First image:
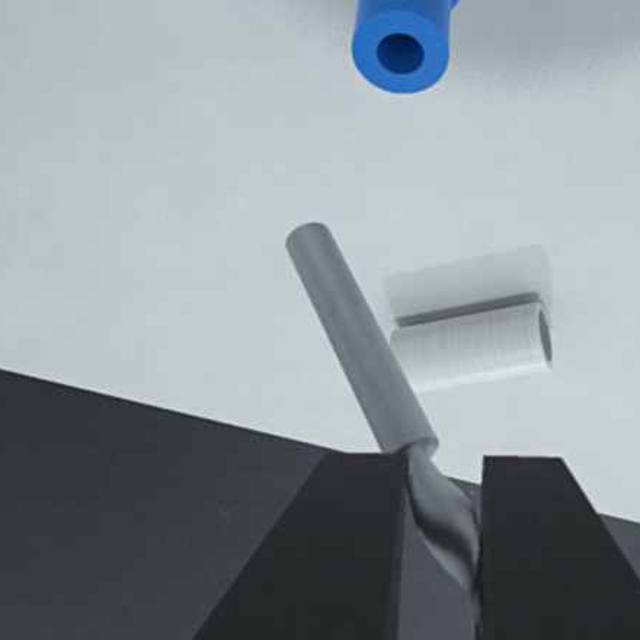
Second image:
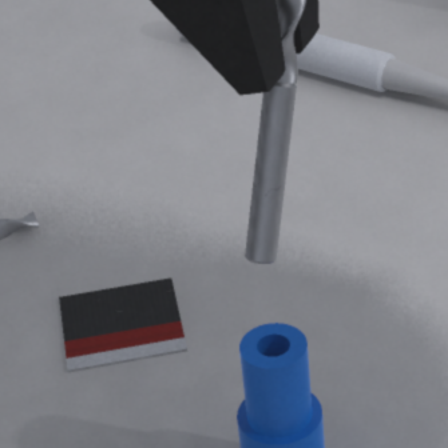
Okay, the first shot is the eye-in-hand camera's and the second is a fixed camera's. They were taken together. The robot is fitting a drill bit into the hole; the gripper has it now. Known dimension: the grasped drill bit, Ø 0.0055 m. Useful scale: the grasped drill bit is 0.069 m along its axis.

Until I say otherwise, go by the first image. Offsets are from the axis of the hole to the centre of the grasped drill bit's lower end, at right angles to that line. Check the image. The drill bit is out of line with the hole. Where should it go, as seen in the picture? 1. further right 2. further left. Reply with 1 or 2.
1
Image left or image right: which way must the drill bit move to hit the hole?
Image right
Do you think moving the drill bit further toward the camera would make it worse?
No
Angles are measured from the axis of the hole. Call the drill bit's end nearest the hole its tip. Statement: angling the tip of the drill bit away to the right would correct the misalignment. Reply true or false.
true
